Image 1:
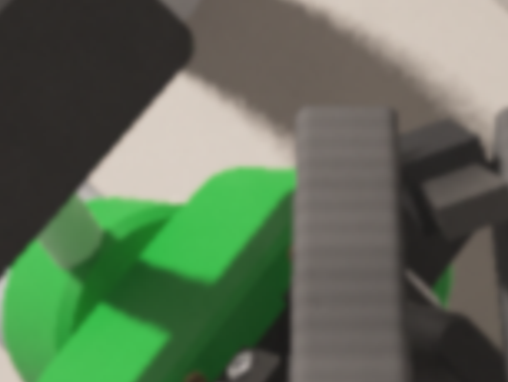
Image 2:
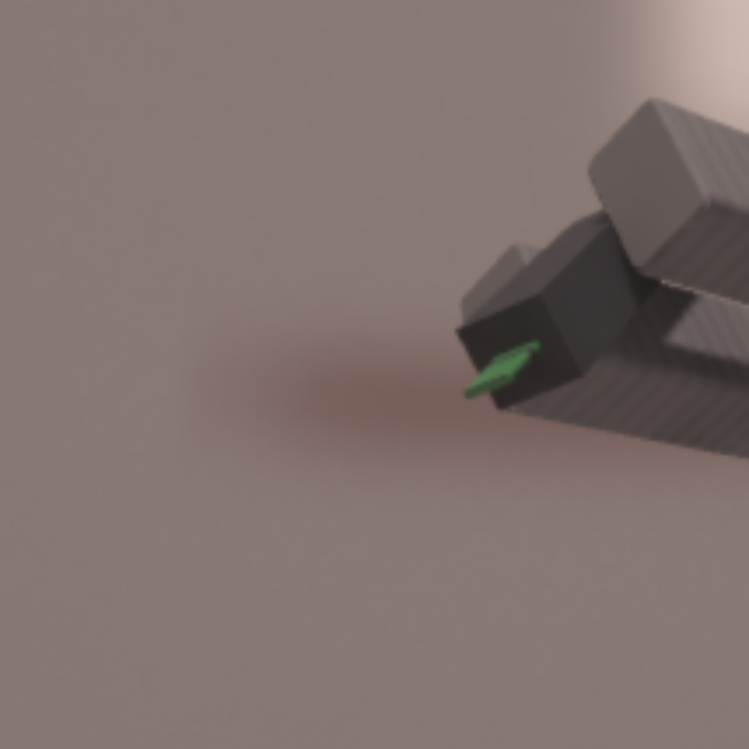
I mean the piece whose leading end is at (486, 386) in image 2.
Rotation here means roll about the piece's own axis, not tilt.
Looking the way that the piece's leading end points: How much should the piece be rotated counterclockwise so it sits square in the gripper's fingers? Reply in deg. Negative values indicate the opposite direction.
-20
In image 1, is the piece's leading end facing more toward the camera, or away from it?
away
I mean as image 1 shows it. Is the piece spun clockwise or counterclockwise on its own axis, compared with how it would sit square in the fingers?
counterclockwise
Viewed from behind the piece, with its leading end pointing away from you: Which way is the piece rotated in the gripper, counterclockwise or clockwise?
counterclockwise
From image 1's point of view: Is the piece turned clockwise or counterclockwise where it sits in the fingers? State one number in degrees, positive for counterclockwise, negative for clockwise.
20
